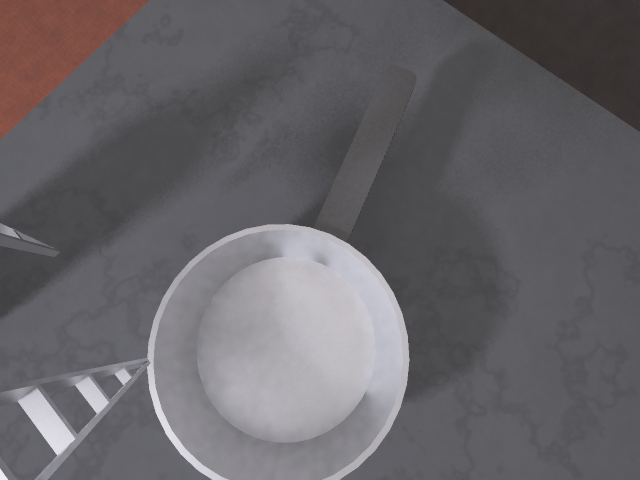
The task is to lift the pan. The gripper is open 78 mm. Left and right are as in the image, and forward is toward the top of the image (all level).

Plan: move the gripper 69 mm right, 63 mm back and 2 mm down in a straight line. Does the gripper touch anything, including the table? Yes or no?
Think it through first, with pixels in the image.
Path of the gripper's tip: (99, 306) to (220, 431)
Height above the table: 61 mm to 59 mm
Nothing is in the way.
Answer: No
